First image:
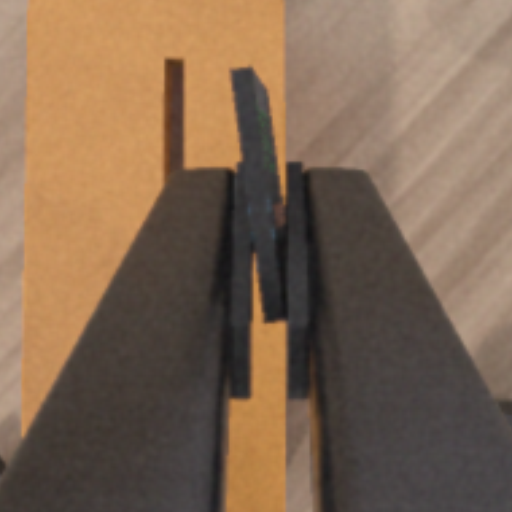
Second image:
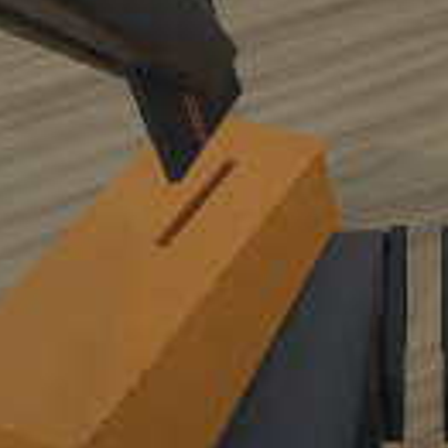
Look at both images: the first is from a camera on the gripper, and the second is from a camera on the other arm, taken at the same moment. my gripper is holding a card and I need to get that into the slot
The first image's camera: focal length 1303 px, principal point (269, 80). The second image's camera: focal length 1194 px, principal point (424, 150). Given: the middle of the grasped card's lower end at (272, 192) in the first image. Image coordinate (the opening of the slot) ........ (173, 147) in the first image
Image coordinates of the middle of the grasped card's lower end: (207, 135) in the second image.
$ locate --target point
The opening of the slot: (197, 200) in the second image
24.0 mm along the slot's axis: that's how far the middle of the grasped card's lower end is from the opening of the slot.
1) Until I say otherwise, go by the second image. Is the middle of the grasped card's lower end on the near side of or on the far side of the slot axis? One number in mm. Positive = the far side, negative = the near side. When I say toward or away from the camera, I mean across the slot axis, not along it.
-13.8
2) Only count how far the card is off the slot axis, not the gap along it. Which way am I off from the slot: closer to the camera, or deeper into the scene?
Closer to the camera.
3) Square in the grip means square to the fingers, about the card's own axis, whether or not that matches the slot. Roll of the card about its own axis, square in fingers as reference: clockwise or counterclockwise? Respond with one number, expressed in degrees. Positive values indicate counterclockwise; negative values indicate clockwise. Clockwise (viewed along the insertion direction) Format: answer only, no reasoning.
+7.8
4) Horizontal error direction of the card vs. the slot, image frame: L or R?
R
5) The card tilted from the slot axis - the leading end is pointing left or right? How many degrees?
Right, 2.1 degrees
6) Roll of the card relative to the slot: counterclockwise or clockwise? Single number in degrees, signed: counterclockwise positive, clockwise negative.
+7.8
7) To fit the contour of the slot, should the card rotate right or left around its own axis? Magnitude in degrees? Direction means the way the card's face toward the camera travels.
Left, 7.8 degrees
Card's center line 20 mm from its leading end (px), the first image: (264, 193)
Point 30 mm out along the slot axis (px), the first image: (154, 139)
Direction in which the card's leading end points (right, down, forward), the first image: [0.05, 0.08, 1.00]
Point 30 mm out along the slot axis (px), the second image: (154, 72)
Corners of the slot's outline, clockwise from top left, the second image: (227, 157), (239, 160), (165, 247), (152, 243)
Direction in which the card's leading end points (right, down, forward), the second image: [0.17, 0.76, 0.62]
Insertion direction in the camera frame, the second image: [0.13, 0.76, 0.64]
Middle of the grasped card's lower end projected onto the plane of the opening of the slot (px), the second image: (240, 238)
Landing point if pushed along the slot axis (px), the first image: (272, 191)
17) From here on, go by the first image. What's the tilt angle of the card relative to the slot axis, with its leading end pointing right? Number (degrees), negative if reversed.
+2.8
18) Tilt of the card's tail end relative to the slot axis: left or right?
Left
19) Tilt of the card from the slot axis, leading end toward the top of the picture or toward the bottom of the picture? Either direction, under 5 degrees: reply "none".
none
